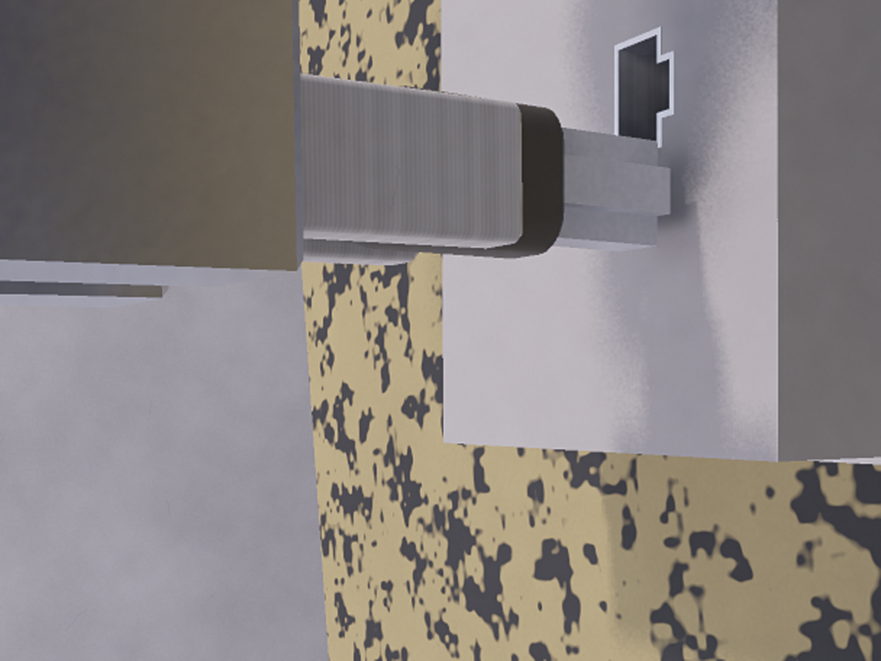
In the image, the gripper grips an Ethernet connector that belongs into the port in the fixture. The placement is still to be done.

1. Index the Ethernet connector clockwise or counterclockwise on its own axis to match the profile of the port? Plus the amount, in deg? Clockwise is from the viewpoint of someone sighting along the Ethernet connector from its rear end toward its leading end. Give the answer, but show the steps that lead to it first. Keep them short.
Across its leading end, its midline runs from (639, 248) to (640, 146)
Matched to the port, that would run from (639, 248) to (639, 146)
So it's rolled about 1° clockwise
Final answer: counterclockwise, 1°
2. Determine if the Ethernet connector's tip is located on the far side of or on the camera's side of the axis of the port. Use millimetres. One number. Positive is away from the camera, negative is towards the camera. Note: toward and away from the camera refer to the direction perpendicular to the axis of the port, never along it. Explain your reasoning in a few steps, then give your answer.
Leading end at (639, 197), port at (637, 95)
Gap along the axis ≈ 3.2 mm
Pushed straight in, it lands at (661, 200)
Its miss has a component of 40.2 px towards the camera
Scale that way ≈ 5.32 px/mm
Offset = 40.2 / 5.32 = 7.6 mm
Final answer: -7.6
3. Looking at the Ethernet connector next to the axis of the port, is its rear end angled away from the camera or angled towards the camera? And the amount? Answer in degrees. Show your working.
If it were straight, the Ethernet connector would be seen about 52° from end-on
It's seen about 51° from end-on
Its rear end leans 52 - 51 = 1° towards the camera, so its leading end points away from the camera
Final answer: towards, 1°
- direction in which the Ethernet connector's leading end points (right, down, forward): [0.84, -0.01, 0.54]
